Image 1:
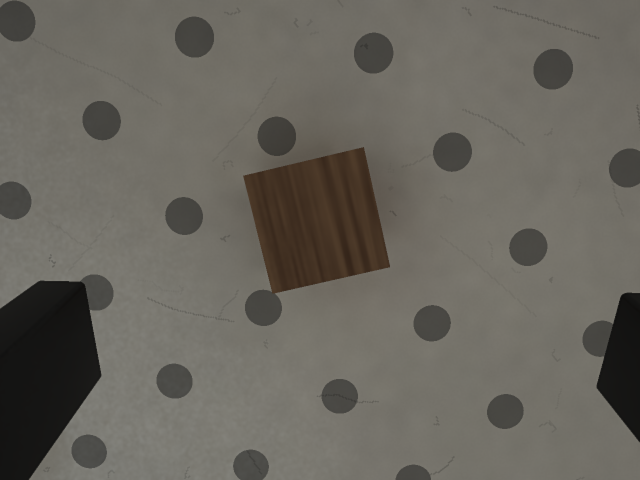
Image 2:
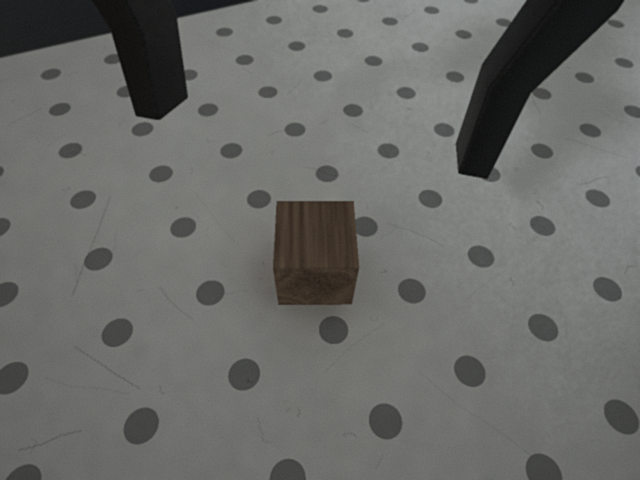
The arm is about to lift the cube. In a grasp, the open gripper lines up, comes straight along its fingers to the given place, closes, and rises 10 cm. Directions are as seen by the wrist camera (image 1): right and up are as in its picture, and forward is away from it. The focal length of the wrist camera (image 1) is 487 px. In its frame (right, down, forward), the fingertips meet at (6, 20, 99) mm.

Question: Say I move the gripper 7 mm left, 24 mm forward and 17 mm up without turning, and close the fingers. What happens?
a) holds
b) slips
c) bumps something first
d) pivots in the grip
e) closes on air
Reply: e

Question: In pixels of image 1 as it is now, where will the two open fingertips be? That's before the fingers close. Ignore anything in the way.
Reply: (110, 246) and (524, 254)

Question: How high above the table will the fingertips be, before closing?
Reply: 38 mm

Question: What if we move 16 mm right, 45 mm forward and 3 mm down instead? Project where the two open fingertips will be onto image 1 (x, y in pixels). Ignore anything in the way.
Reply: (218, 314) and (571, 322)

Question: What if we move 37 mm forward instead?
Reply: (154, 307) and (529, 315)

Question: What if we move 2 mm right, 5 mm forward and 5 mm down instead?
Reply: (112, 349) and (600, 360)
